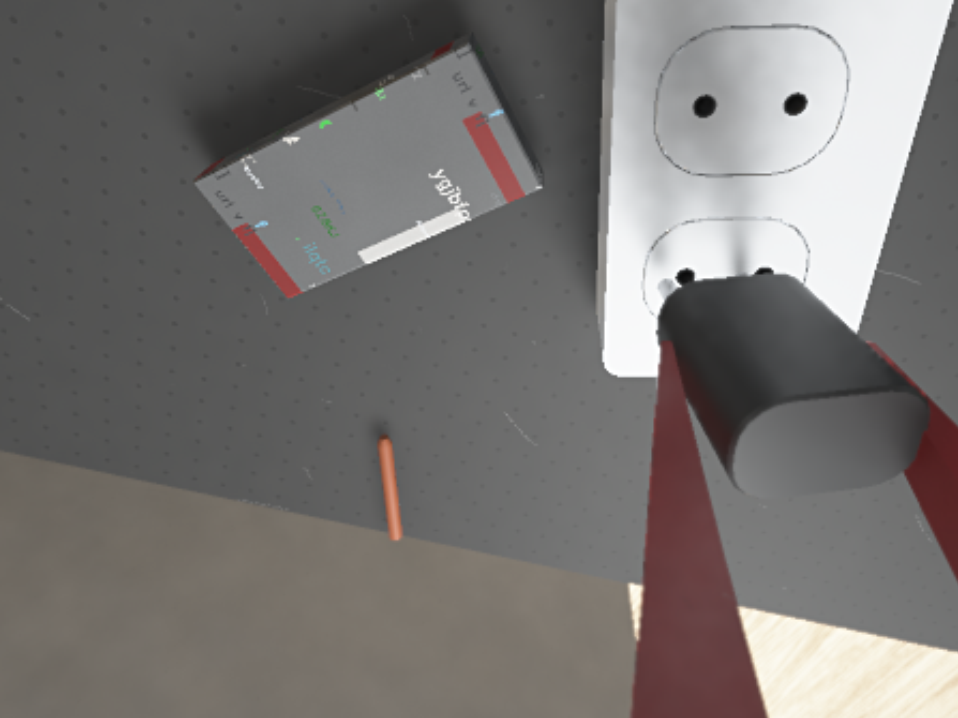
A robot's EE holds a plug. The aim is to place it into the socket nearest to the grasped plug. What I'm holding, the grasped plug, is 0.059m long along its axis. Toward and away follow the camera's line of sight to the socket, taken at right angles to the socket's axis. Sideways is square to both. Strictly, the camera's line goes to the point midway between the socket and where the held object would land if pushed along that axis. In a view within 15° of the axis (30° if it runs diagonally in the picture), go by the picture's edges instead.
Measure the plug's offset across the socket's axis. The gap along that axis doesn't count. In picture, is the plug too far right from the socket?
No

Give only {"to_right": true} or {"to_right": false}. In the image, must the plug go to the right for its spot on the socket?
{"to_right": true}

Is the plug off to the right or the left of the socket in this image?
The left

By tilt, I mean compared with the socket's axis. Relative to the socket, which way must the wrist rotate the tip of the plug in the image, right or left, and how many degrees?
Right, 9 degrees
